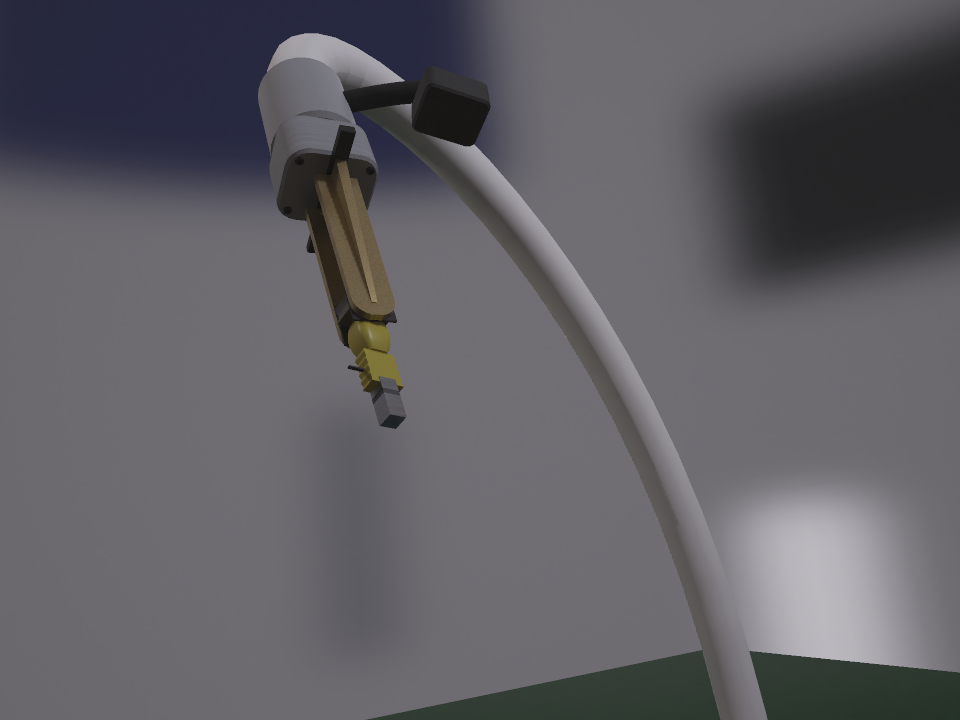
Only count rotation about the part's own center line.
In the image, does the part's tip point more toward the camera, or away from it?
toward

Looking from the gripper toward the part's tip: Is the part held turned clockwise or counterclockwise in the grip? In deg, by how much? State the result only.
16 deg counterclockwise

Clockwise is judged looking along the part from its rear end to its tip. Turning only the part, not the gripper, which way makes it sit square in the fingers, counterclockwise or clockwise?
clockwise
